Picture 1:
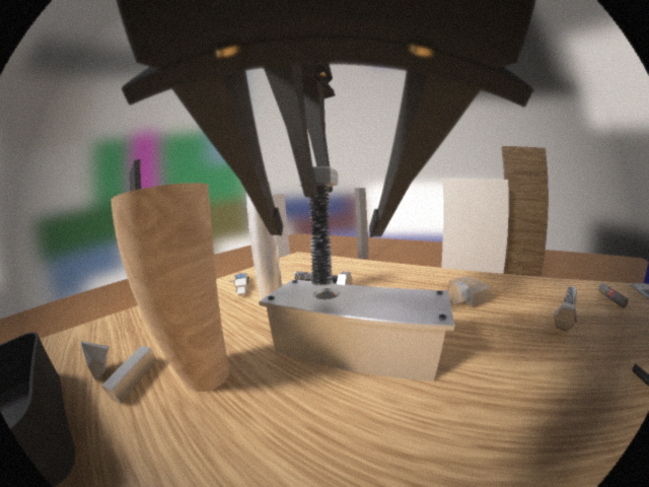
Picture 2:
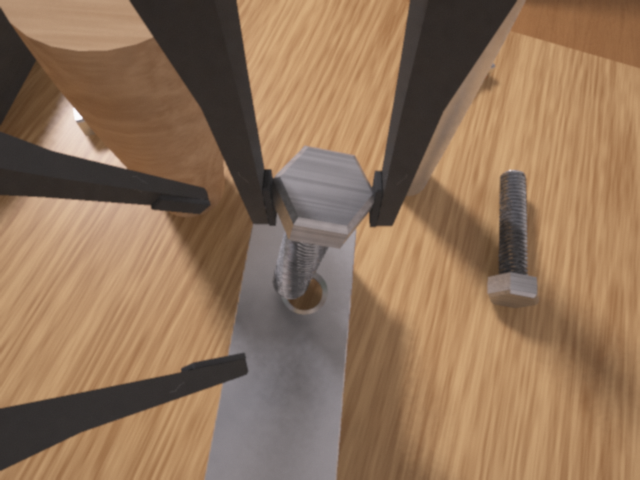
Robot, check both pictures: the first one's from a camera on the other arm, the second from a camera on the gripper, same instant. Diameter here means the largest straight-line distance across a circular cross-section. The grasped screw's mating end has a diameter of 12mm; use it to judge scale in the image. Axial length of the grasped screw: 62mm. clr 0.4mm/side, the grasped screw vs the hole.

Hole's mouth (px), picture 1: [326, 293]
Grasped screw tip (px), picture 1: [322, 283]
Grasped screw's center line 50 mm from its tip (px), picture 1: [318, 191]
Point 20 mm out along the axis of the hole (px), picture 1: [324, 260]
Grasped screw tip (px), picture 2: [290, 282]
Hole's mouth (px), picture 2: [304, 291]
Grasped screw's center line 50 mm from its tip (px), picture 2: [316, 213]
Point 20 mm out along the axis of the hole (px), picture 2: [306, 271]
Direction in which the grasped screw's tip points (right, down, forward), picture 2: [-0.18, 0.40, 0.90]
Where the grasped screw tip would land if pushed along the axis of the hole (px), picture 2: [290, 289]
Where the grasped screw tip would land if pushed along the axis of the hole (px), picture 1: [323, 296]

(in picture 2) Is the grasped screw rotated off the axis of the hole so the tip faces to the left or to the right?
Left

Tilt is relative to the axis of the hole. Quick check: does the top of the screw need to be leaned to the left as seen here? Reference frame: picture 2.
Yes.

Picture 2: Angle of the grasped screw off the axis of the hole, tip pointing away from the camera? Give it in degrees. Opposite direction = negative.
0

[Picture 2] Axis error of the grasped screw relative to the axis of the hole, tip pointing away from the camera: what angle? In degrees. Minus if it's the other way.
0

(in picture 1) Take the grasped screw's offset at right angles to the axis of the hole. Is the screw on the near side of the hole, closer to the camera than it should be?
Yes

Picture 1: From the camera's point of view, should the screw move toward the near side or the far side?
Toward the far side.
